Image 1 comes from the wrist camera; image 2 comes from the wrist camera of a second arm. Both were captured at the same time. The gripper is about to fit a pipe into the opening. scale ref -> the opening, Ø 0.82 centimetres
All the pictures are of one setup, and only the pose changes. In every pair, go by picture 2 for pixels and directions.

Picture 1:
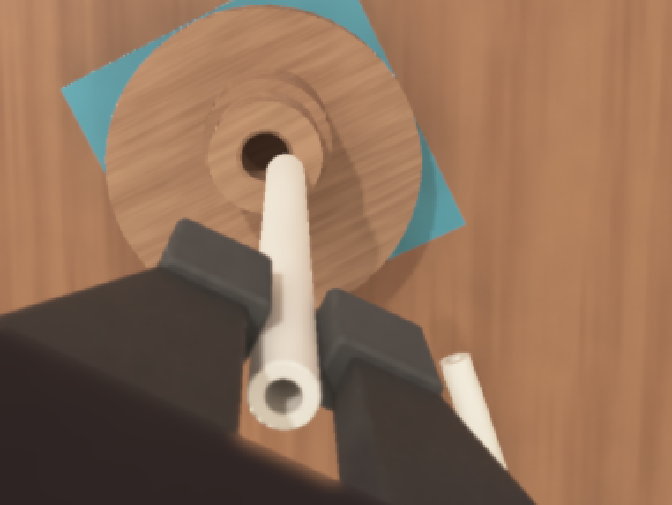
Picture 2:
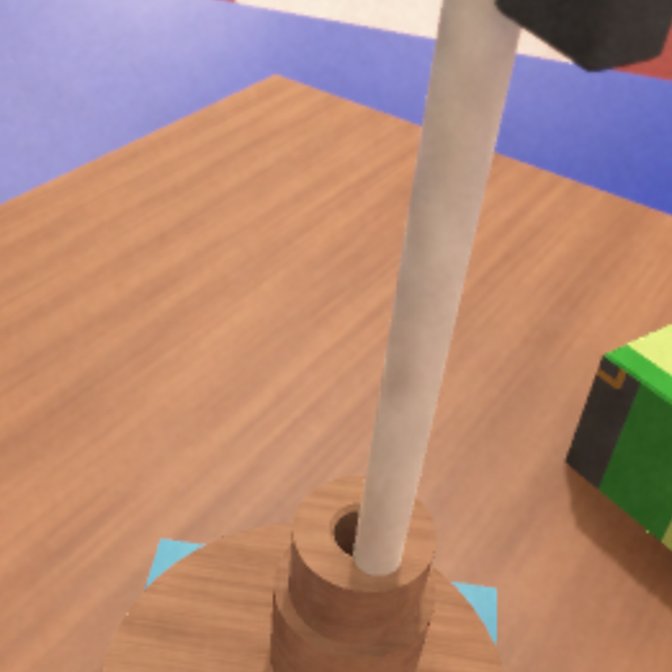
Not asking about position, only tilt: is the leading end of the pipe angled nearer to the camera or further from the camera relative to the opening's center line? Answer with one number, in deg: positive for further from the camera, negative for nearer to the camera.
-0.1
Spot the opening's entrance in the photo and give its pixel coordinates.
(365, 531)
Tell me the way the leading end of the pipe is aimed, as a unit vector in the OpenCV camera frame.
[-0.10, 0.67, 0.74]

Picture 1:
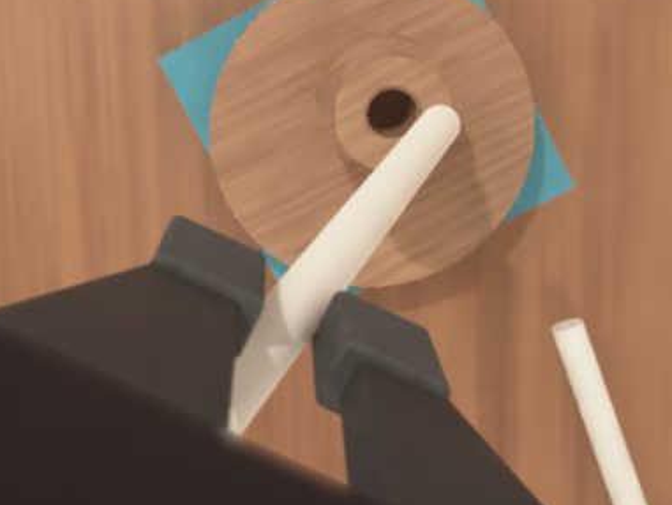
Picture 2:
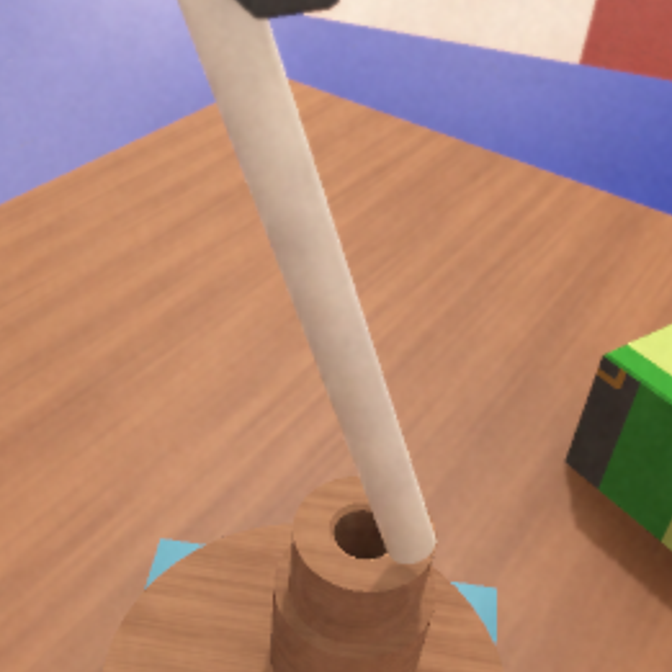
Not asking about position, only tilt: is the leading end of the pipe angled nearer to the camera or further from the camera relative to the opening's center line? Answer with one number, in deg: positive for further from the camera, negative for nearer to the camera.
-0.6
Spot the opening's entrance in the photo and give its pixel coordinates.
(365, 531)
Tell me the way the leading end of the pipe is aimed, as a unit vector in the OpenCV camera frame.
[0.26, 0.70, 0.66]

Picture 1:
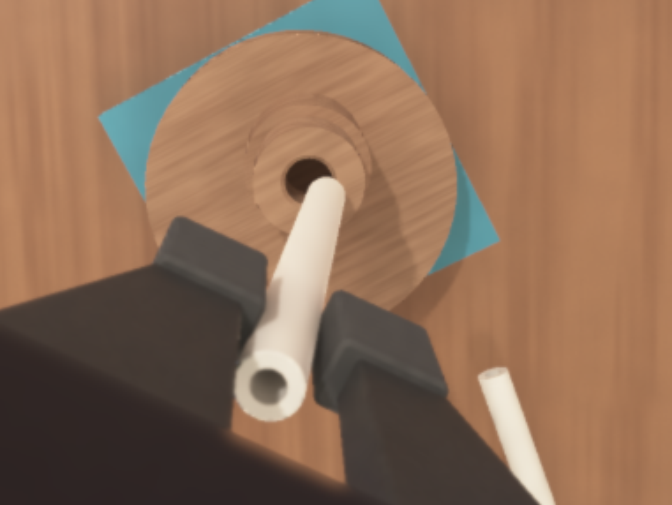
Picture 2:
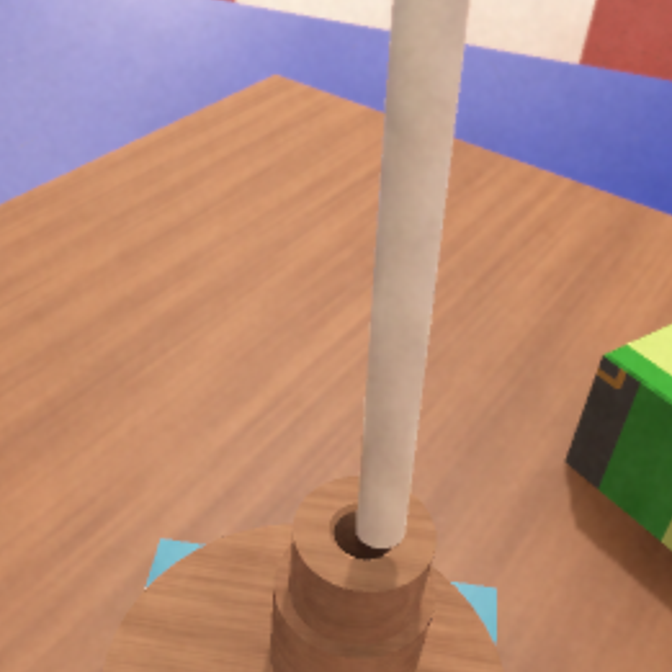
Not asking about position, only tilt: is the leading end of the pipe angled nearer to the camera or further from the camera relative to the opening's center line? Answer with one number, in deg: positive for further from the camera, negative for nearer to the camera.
-4.4
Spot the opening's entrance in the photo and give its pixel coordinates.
(365, 531)
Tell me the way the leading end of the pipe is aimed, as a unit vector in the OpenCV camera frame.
[-0.05, 0.73, 0.68]
